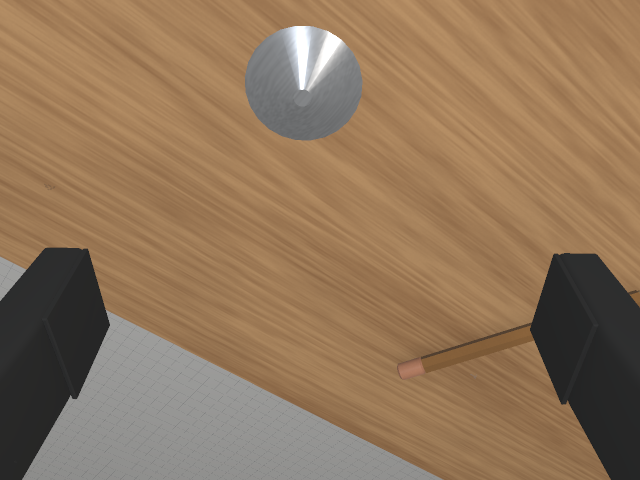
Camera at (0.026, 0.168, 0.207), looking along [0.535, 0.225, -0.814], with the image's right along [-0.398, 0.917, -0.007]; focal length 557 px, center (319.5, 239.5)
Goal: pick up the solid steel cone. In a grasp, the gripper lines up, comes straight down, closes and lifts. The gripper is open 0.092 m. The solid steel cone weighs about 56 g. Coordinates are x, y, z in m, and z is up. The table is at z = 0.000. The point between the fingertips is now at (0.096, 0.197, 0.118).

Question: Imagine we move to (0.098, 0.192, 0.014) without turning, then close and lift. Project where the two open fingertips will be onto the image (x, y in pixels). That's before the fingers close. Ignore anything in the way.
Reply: (178, 99) and (433, 102)

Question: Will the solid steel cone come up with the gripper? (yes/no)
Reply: no

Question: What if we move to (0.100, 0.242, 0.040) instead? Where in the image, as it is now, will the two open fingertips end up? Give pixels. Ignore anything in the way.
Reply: (302, 187) and (569, 190)

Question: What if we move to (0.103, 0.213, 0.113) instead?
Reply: (169, 314) and (569, 318)

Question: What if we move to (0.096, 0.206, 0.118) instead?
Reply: (139, 300) and (572, 305)

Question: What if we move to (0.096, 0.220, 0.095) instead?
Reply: (219, 256) and (585, 260)

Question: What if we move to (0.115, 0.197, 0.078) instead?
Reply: (133, 243) and (455, 246)
